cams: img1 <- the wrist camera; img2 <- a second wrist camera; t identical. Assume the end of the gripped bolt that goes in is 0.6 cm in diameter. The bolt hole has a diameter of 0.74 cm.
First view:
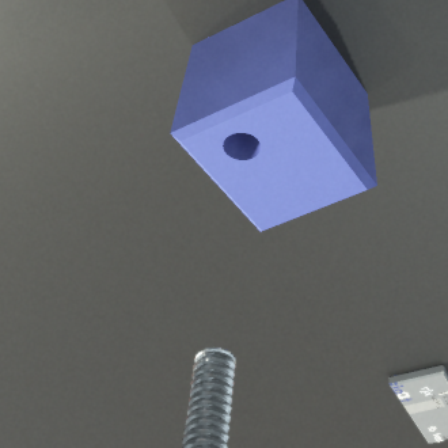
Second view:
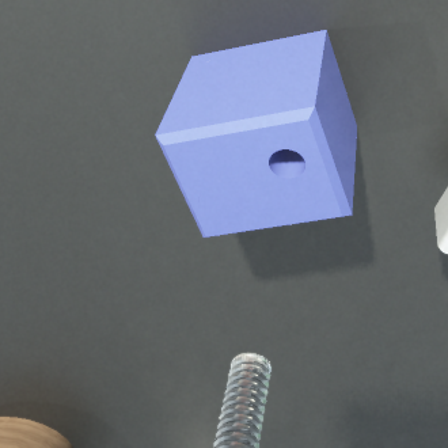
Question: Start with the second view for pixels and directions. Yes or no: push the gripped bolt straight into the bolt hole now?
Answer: Yes. It's lined up and straight, so guide it straight in.
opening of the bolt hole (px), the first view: (241, 146)
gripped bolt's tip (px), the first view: (215, 358)
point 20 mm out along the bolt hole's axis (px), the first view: (231, 233)
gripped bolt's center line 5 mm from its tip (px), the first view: (211, 395)
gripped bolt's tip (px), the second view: (251, 364)
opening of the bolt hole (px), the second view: (287, 164)
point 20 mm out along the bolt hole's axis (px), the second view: (271, 245)
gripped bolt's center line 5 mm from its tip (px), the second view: (245, 400)
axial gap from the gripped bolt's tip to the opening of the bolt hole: 41 mm
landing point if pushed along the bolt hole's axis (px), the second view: (288, 164)
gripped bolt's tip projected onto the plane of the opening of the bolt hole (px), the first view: (241, 145)
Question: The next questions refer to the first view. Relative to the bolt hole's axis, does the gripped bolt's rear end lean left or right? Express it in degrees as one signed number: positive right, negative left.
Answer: 0
